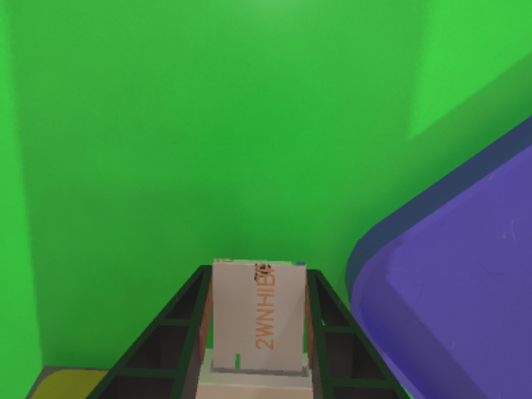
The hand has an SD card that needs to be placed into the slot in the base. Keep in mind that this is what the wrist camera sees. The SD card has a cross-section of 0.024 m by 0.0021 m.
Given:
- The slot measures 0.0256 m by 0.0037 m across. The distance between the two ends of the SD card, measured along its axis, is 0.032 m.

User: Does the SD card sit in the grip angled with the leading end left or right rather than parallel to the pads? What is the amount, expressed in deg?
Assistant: 0°

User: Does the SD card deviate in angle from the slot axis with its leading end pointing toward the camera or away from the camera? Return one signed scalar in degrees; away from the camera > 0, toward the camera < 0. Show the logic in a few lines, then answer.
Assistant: Leading end at [257, 367]
30 mm back along its center line: [259, 269]
If it were straight, that would be at [259, 268]
The difference has a component of 0.3 px toward the camera
At about 2.23 px/mm, that's 0.3 / 2.23 = 0.1 mm
Its back end leans asin(0.1 / 30) = 0° that way
So: 0
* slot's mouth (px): [259, 367]
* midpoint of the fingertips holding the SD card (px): [259, 280]
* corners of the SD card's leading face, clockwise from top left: [214, 362], [301, 366], [301, 372], [213, 368]
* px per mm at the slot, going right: 3.7
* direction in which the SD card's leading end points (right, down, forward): [-0.01, 0.98, 0.22]
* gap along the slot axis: 0.2 mm
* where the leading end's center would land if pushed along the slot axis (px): [257, 367]
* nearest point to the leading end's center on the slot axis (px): [259, 366]
